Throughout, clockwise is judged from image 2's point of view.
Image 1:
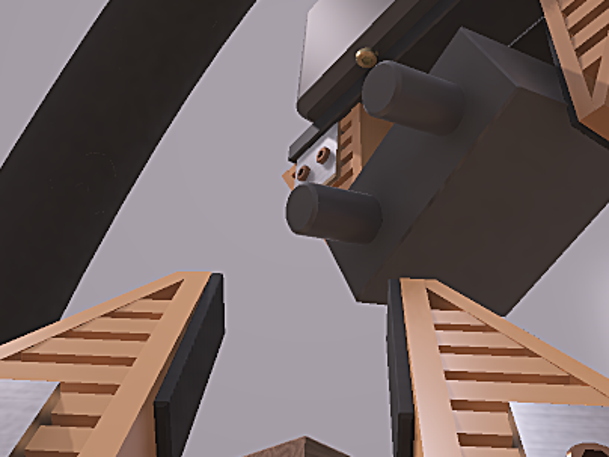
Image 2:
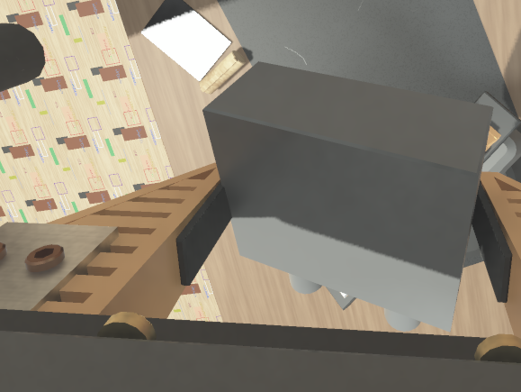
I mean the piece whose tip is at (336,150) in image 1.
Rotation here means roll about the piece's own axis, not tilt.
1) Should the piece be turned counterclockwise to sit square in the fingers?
Yes
